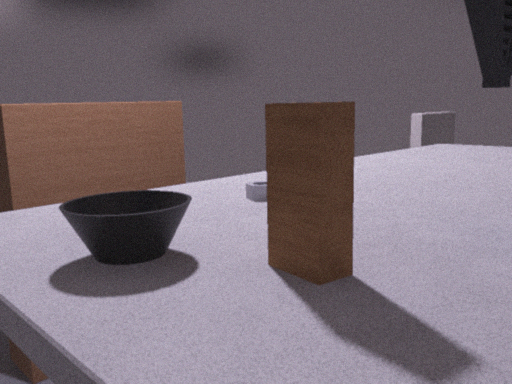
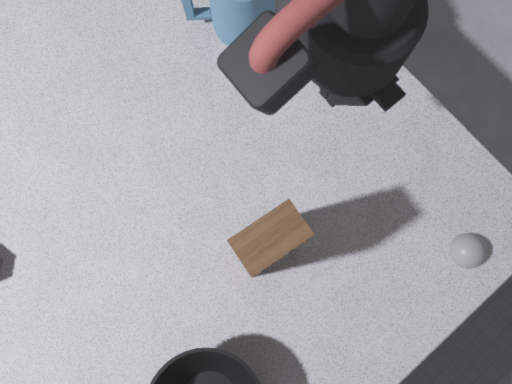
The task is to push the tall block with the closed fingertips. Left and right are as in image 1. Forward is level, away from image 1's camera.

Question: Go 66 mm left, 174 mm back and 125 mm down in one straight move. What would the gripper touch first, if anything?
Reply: Nothing
